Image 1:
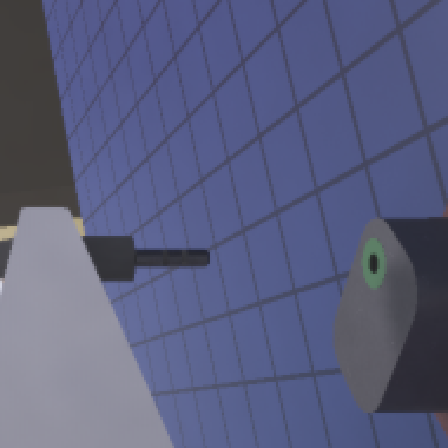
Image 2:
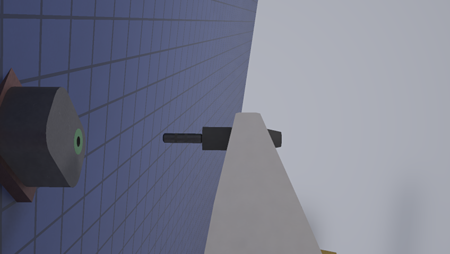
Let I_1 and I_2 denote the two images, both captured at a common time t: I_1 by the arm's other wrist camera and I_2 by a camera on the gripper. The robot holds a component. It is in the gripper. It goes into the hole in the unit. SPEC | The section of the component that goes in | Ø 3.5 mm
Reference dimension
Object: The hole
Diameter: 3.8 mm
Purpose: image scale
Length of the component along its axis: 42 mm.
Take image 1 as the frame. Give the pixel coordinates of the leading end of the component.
(208, 257)

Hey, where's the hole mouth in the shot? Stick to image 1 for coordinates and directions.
(373, 263)

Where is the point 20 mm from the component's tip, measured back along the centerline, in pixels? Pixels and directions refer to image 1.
(98, 258)

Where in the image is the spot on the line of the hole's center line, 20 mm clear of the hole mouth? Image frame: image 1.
(264, 264)

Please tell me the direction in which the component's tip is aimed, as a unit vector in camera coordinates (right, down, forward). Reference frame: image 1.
[1.00, -0.01, 0.02]

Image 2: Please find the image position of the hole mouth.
(78, 141)

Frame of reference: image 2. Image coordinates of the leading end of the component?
(163, 138)

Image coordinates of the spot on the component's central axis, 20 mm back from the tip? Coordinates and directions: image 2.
(219, 138)

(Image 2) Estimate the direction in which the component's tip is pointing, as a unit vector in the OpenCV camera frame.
[-1.00, -0.01, 0.00]

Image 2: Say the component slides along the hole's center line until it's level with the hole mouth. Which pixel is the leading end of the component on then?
(79, 137)

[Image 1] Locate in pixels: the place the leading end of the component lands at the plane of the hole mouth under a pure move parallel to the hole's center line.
(370, 256)

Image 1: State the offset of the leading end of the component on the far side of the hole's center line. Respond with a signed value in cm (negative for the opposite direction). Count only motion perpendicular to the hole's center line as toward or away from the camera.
0.15

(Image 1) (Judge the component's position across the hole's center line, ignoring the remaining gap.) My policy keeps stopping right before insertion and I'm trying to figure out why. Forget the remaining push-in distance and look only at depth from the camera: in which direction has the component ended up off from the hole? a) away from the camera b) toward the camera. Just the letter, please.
a

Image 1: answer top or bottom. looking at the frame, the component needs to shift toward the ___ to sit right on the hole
bottom

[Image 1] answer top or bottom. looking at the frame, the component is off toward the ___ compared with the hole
top

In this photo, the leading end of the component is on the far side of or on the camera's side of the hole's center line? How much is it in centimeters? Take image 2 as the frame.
0.12 cm to the far side

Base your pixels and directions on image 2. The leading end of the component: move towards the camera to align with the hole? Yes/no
yes
